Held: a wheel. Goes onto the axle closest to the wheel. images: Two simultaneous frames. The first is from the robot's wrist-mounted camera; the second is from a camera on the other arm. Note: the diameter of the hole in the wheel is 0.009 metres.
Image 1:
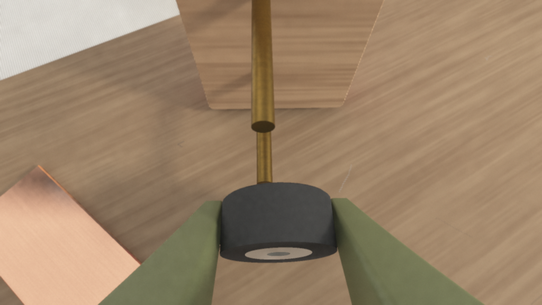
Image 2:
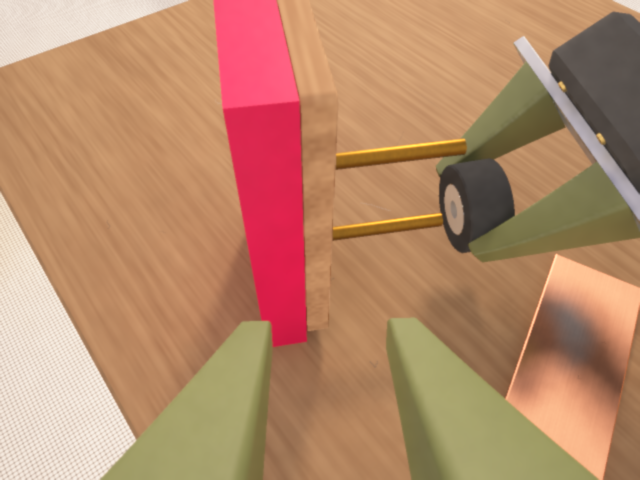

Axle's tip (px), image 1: (264, 183)
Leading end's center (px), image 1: (276, 202)
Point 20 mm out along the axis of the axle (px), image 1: (265, 231)
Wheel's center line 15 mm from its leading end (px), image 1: (277, 238)
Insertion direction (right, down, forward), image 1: [-0.03, -0.90, 0.43]
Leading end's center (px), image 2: (453, 209)
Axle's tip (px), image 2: (440, 219)
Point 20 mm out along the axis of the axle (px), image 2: (479, 214)
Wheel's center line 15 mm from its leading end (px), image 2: (482, 204)
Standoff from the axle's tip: 8.3 mm
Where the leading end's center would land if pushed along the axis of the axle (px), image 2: (437, 211)
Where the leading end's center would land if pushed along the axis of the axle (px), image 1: (275, 183)

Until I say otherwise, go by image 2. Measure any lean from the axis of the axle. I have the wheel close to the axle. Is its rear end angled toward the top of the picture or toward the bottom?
Top

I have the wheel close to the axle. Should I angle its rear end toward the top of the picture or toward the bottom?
Bottom

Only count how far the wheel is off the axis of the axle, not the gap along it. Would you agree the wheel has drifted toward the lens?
No

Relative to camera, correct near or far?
Near

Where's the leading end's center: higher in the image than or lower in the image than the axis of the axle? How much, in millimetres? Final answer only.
4.0 mm higher

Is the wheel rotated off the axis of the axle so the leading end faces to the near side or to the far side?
Far side

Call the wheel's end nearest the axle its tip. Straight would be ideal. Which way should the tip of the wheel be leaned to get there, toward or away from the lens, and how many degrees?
Toward the lens, 2°

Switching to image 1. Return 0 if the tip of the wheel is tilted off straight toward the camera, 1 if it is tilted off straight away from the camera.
1

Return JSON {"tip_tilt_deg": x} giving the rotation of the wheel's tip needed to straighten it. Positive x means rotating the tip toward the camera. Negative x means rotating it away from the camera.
{"tip_tilt_deg": 3}

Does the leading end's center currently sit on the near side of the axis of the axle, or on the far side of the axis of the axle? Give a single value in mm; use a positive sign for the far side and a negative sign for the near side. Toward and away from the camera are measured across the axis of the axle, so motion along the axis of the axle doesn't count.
-0.4

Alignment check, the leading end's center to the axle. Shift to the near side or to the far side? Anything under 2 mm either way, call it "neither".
neither
